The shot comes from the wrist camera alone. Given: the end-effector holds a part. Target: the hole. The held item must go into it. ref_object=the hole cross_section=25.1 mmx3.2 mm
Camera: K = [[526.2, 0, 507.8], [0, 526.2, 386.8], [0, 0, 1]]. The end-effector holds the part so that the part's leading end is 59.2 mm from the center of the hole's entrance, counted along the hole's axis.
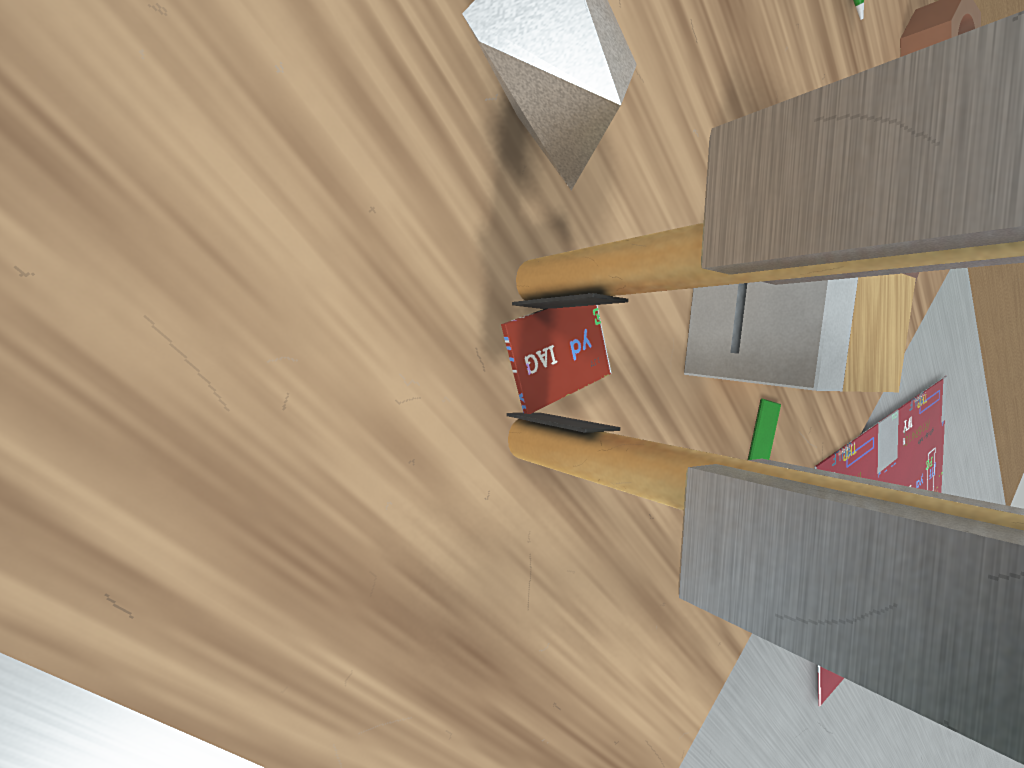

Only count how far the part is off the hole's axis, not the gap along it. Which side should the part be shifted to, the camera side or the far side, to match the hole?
The camera side, 3 mm.
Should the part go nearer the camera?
Yes
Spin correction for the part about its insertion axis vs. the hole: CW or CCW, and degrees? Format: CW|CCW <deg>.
CW 2.8
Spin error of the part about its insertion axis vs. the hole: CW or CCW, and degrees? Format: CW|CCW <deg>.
CCW 2.8
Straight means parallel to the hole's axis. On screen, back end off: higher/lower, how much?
Lower, 20.4°
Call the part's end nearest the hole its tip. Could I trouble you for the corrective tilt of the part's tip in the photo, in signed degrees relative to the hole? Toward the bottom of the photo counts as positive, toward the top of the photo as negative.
+20.4°
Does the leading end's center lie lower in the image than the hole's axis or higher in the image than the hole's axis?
lower
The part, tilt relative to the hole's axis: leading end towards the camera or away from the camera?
away
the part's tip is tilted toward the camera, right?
no
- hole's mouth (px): (739, 316)
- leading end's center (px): (601, 333)
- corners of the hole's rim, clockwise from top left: (739, 278), (748, 278), (739, 353), (730, 352)
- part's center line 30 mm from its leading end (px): (520, 367)
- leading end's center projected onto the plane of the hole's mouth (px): (724, 345)
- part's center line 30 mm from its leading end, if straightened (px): (514, 325)
